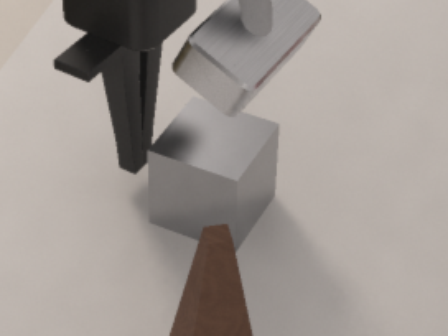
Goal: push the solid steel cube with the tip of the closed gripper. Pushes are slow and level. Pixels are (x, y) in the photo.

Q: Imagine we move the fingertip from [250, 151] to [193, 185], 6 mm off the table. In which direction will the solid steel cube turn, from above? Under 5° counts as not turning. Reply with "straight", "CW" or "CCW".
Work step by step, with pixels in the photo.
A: In the photo, it goes mostly left.
The center of mass is at [213, 173]. Projected to the push's height, it's at [213, 201].
The push's line passes above the center of mass.
Pushing left, above the center of mass, turns it counterclockwise.
Answer: CCW
